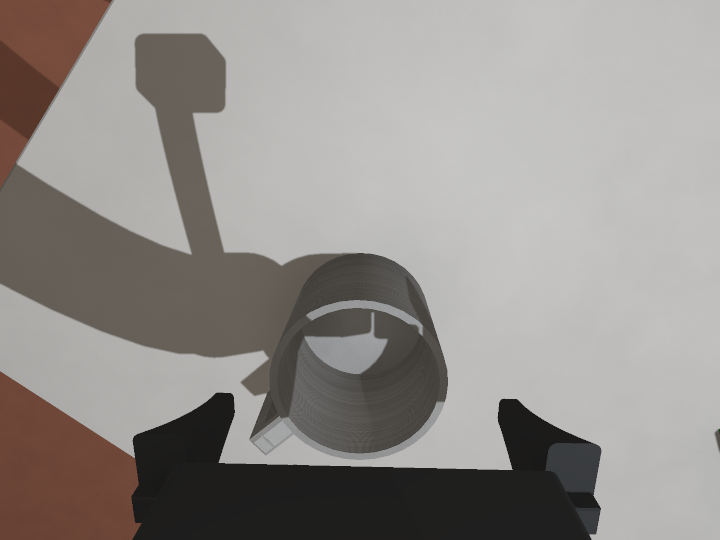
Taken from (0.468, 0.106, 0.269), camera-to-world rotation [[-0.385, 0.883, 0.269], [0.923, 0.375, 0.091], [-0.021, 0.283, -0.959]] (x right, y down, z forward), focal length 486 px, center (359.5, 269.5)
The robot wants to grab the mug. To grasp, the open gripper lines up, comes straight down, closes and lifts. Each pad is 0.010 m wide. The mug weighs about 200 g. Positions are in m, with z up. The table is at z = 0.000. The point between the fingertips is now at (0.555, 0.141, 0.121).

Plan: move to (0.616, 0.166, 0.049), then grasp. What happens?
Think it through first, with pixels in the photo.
Open fingertips: (278, 440) and (452, 444)
Their height above the table: 0.049 m
Way in: a finger hits the mug at (265, 453).
Answer: A finger hits the mug on the way in.
